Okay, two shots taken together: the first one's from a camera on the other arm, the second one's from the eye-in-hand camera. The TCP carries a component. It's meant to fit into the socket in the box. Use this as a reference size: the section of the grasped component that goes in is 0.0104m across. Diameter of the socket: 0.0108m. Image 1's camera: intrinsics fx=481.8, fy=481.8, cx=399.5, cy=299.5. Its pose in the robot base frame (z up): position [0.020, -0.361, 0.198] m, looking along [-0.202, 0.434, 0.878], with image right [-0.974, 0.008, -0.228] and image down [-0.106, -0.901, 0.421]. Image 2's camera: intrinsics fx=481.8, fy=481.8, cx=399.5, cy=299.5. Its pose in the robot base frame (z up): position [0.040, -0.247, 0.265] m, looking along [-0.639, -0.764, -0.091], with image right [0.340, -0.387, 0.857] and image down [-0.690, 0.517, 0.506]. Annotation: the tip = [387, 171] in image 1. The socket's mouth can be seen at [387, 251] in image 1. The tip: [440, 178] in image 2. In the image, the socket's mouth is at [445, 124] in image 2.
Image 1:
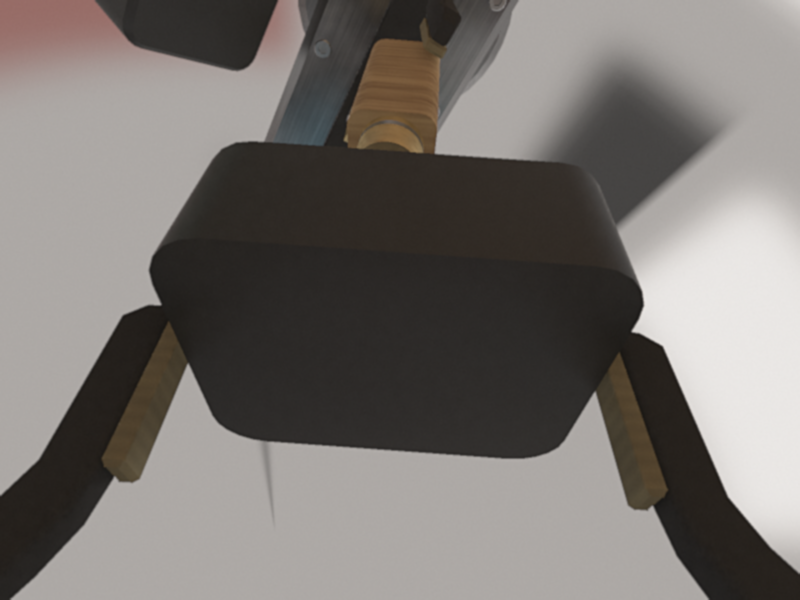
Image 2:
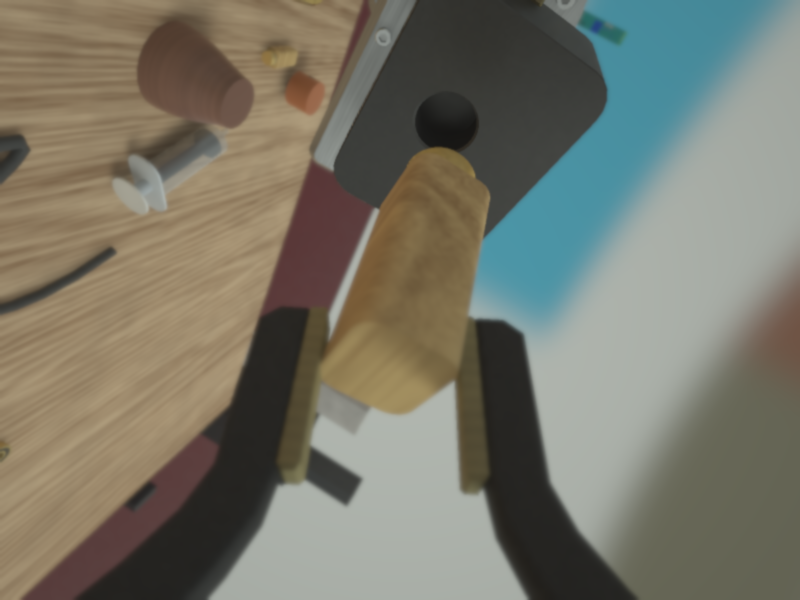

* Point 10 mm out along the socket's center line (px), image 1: [392, 204]
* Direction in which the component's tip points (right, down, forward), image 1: [-0.09, 0.75, -0.66]
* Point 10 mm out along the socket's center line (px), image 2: [439, 153]
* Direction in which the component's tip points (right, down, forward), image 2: [0.21, -0.71, 0.67]
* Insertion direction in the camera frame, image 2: [0.16, -0.72, 0.68]
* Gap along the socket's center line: 18.9 mm
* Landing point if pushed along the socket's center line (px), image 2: [451, 118]
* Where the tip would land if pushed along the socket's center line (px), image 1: [375, 252]
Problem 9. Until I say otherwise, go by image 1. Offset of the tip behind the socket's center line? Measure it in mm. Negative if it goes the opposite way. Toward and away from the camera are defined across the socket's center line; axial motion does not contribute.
0.4
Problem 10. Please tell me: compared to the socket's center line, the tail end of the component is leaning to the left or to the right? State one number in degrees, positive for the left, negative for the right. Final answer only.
-1
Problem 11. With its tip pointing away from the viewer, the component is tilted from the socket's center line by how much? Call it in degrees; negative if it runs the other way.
3
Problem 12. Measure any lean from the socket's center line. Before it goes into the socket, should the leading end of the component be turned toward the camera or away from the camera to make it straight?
toward
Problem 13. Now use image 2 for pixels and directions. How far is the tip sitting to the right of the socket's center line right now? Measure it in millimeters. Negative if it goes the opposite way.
0.9
